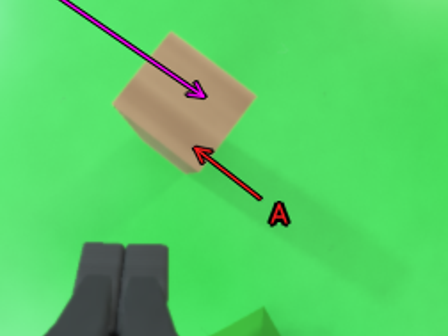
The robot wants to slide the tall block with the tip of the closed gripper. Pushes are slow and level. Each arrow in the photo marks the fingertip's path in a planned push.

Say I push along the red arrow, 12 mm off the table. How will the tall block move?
It slides along with almost no turn.
